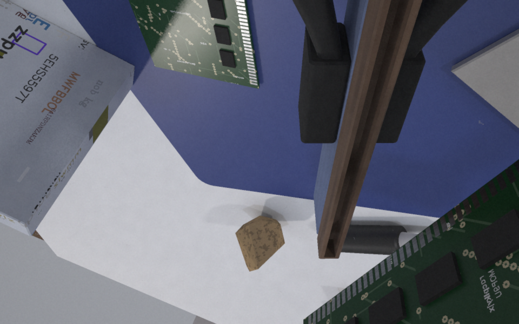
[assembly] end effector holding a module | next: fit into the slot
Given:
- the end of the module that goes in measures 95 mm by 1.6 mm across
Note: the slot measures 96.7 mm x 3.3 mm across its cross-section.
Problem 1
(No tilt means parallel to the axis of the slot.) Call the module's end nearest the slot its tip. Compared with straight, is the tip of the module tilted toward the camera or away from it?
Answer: The tip is tilted 15° away from the camera.

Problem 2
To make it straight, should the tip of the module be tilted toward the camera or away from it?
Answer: The tip should be tilted 15° toward the camera.

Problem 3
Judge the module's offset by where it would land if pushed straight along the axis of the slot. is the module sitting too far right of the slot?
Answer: yes

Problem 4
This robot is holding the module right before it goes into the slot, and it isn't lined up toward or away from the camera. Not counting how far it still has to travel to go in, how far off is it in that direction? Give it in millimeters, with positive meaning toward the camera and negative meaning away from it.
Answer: -6.7 mm

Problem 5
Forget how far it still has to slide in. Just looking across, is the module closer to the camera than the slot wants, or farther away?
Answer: farther away

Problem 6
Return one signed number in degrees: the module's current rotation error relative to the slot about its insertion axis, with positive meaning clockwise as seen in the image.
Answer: 30

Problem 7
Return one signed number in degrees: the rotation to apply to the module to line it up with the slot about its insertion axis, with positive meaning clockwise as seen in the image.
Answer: -30
